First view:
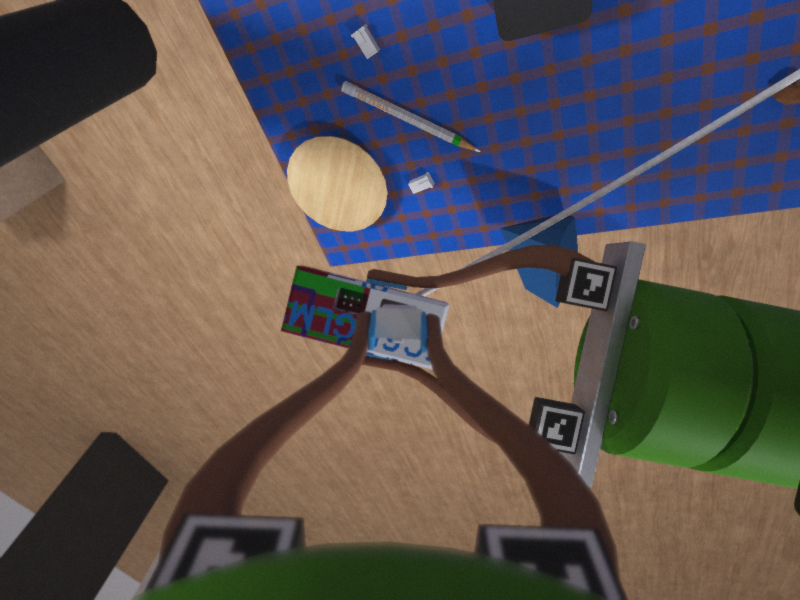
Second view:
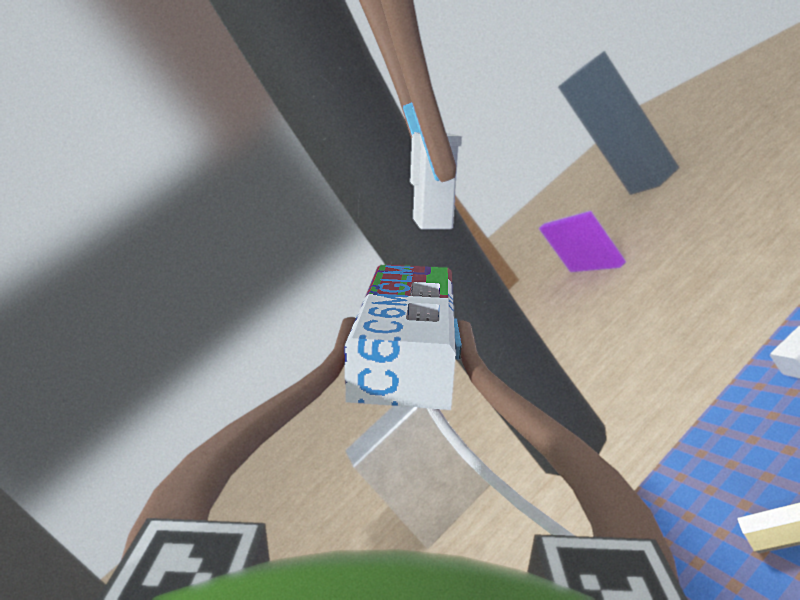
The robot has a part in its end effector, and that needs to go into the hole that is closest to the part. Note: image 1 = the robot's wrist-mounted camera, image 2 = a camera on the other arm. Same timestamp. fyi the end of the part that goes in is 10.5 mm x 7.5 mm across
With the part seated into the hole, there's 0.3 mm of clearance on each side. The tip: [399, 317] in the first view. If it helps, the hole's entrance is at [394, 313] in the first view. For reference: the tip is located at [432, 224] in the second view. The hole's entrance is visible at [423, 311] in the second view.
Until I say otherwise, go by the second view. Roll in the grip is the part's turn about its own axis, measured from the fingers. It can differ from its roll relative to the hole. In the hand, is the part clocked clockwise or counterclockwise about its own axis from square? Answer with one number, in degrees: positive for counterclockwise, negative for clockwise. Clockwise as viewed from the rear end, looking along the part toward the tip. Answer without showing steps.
0
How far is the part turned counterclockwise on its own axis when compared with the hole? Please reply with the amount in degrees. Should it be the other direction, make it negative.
12
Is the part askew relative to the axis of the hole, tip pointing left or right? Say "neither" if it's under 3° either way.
neither
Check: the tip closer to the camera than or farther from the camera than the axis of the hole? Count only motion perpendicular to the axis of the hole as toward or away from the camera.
Closer
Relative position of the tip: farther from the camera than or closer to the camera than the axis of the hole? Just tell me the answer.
Closer
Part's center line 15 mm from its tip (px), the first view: [398, 321]
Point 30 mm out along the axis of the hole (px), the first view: [392, 321]
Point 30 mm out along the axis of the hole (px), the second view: [429, 191]
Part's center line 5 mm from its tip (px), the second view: [433, 202]
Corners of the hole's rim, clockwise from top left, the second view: [408, 302], [439, 304], [439, 322], [405, 320]
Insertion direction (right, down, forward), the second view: [-0.03, 0.93, 0.38]
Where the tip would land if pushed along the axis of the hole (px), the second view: [427, 314]
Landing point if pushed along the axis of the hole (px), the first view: [399, 311]
